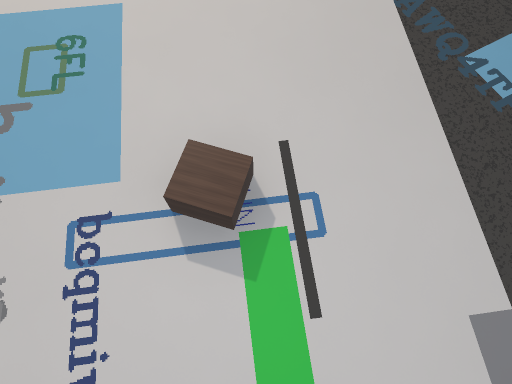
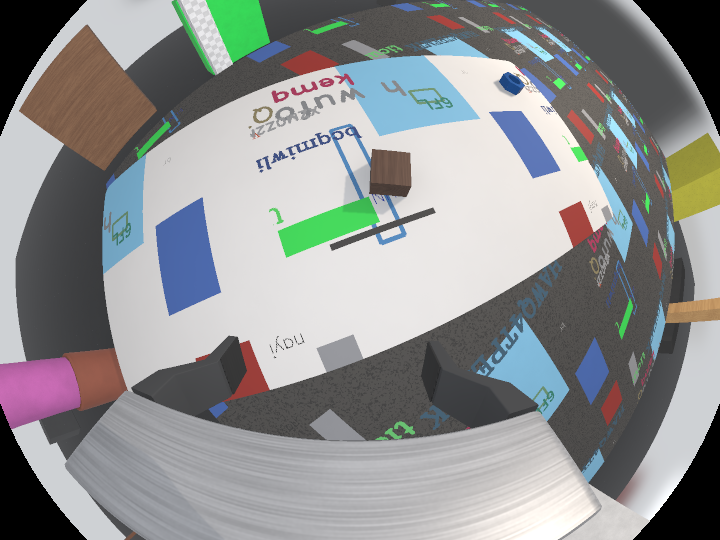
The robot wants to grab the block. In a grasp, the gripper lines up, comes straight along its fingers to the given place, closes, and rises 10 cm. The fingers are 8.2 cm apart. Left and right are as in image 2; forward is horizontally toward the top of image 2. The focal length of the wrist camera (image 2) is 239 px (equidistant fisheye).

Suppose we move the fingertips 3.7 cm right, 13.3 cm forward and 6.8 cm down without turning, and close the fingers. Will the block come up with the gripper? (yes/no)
yes
